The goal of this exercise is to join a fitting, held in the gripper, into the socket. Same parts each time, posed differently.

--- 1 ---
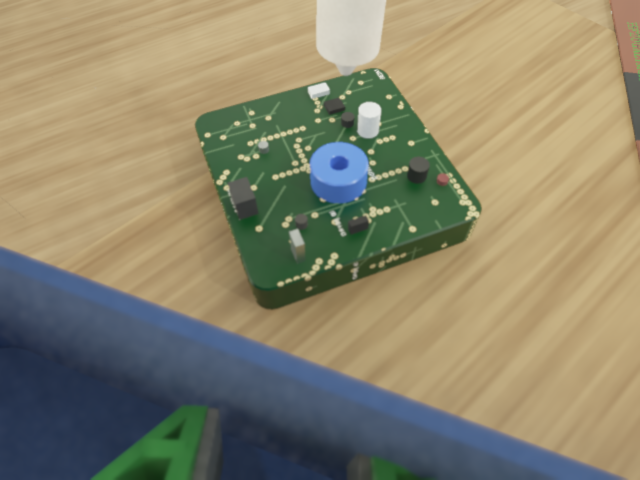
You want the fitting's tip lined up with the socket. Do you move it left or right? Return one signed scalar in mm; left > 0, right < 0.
+1.1

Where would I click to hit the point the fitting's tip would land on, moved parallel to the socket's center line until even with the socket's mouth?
(342, 153)

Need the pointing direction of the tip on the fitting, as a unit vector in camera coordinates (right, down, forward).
[-0.02, 0.55, 0.83]

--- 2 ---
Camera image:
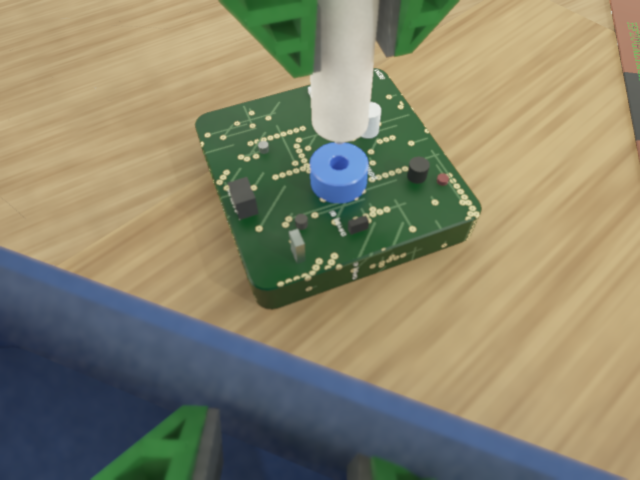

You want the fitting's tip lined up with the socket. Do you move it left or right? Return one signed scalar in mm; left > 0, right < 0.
0.0

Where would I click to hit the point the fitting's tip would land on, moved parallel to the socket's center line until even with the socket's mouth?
(339, 162)

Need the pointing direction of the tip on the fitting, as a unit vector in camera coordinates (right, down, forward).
[0.02, 0.55, 0.84]

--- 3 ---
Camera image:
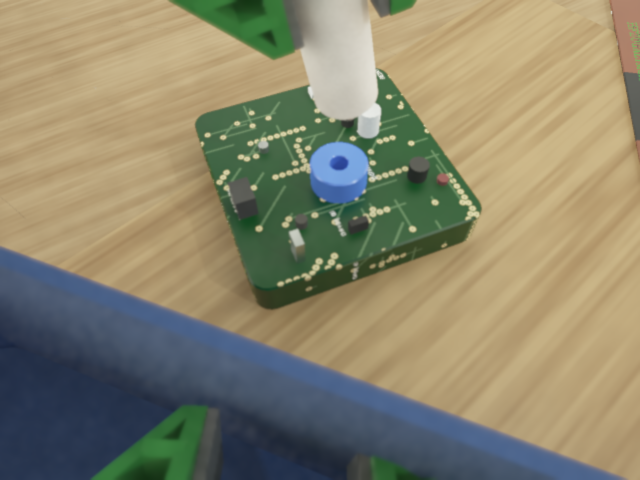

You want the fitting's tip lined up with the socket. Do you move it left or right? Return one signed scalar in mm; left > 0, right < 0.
+2.4

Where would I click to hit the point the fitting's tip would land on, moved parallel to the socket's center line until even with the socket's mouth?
(346, 178)

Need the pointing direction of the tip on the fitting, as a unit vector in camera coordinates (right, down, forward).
[0.18, 0.45, 0.88]

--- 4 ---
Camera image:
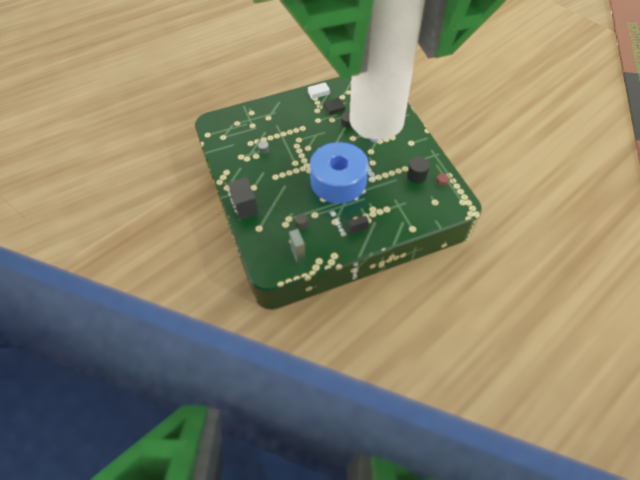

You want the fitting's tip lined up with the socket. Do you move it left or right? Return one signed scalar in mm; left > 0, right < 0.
+9.9

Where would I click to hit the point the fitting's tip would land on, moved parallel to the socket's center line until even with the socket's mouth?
(373, 151)

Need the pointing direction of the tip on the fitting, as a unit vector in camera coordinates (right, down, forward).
[0.02, 0.55, 0.84]
